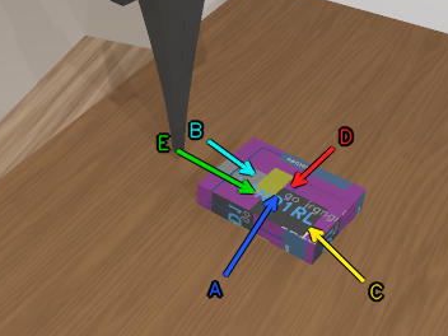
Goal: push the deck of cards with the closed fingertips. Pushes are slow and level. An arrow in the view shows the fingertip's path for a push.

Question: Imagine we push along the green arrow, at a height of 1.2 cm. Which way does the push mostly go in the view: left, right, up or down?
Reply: right

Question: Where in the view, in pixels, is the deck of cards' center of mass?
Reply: [280, 196]

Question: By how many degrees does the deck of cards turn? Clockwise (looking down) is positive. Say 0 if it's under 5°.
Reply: -7
